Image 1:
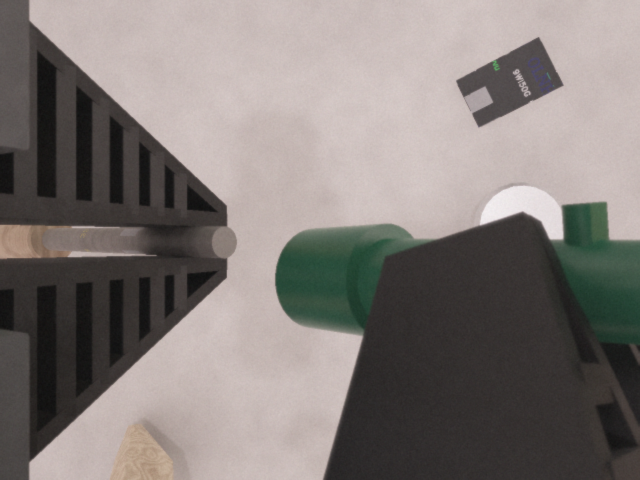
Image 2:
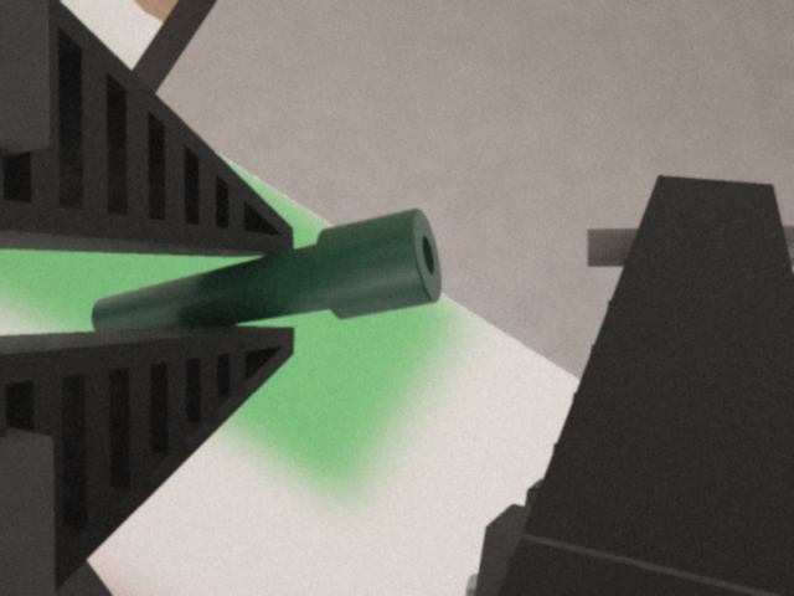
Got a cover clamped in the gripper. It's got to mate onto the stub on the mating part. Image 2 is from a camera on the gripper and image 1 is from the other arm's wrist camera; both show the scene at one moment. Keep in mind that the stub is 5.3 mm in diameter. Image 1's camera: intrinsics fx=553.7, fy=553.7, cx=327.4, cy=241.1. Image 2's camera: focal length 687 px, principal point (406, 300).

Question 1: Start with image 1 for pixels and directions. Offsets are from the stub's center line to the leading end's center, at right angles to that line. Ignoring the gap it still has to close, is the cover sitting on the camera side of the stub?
Yes
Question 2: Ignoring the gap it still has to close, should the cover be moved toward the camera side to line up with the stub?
No
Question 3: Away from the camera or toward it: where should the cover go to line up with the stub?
Away from it
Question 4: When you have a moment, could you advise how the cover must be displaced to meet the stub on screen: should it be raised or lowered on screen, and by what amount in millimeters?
Raised, 5 mm
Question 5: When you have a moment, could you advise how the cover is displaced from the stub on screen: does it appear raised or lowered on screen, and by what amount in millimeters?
Lowered, 5 mm
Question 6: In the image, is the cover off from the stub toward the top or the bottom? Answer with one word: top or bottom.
bottom
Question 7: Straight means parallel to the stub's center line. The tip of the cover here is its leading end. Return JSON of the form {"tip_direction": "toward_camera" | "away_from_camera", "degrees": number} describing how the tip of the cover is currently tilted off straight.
{"tip_direction": "away_from_camera", "degrees": 10.6}
